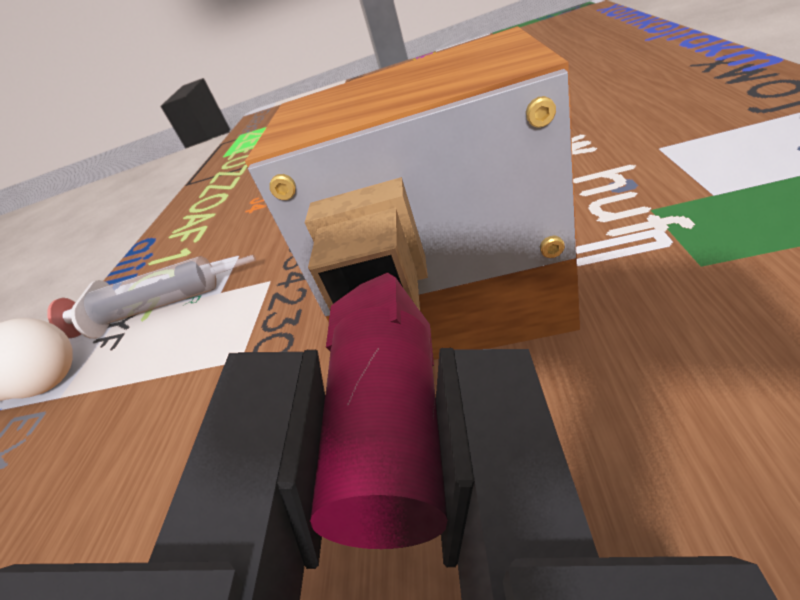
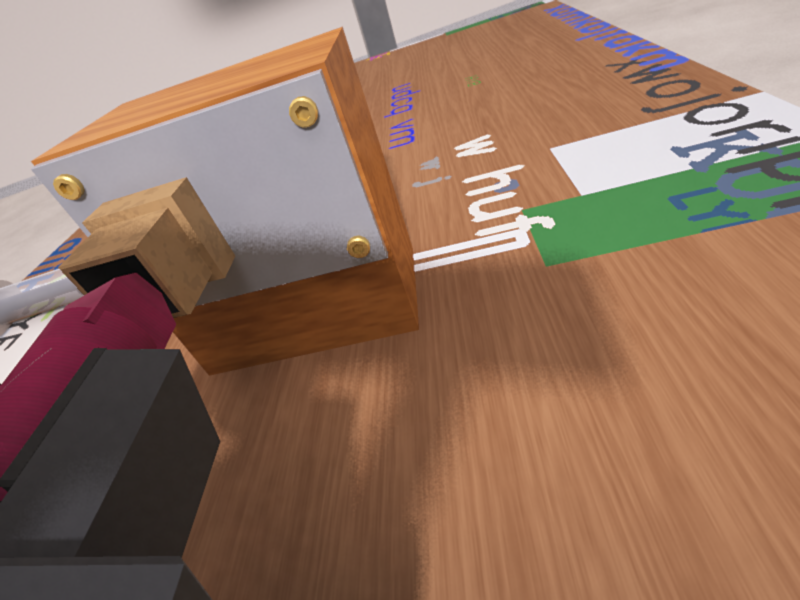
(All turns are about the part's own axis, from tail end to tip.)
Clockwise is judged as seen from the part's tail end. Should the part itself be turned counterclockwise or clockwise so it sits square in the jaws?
Clockwise
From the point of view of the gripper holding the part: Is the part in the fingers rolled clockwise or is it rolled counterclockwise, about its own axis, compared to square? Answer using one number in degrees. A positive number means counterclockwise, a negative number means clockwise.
28.6
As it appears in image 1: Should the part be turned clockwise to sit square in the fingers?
Yes
